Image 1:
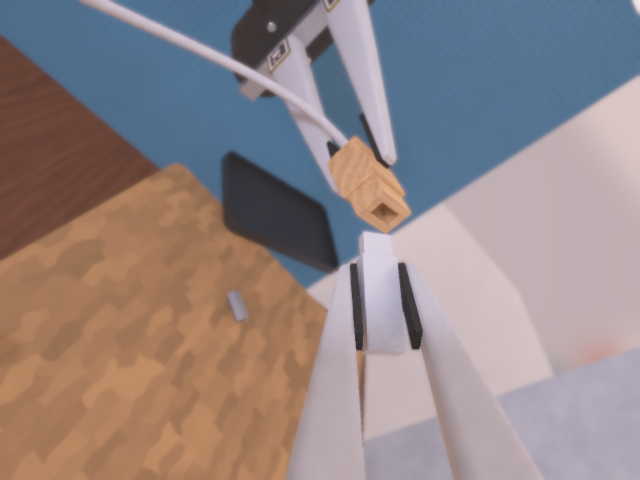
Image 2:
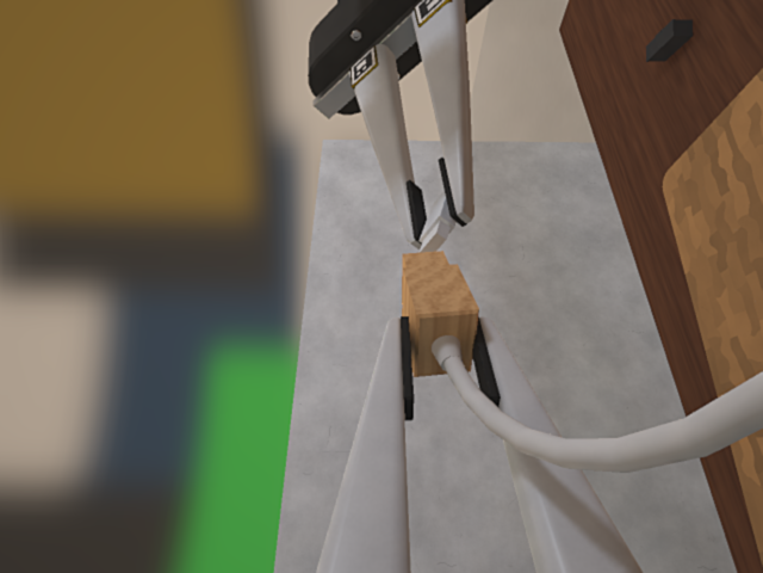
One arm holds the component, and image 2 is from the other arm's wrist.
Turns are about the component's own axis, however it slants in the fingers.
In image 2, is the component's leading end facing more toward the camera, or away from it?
Toward

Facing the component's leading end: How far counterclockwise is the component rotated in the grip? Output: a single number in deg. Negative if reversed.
+18

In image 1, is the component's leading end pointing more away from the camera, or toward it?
Away
